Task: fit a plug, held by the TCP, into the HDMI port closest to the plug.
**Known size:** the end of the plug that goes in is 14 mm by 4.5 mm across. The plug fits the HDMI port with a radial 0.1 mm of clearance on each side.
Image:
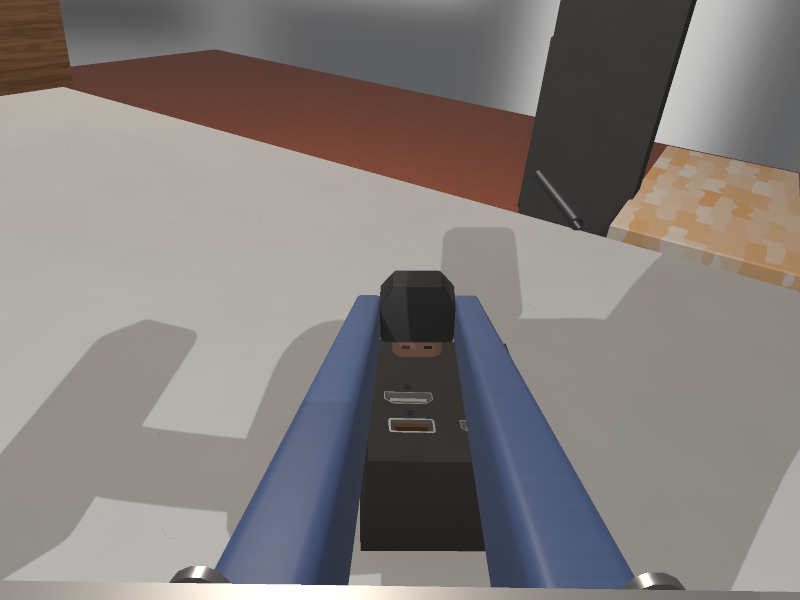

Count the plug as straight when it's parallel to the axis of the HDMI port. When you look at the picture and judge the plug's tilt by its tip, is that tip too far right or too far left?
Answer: The tip is too far right.
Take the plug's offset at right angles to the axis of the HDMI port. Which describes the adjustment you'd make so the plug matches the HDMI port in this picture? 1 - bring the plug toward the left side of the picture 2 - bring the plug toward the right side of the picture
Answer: 1
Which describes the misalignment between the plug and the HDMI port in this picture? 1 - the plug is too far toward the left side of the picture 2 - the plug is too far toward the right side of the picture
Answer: 2
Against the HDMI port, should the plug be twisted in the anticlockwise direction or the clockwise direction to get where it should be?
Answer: anticlockwise
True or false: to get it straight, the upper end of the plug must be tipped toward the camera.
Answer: False
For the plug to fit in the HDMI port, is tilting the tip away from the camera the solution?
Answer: No
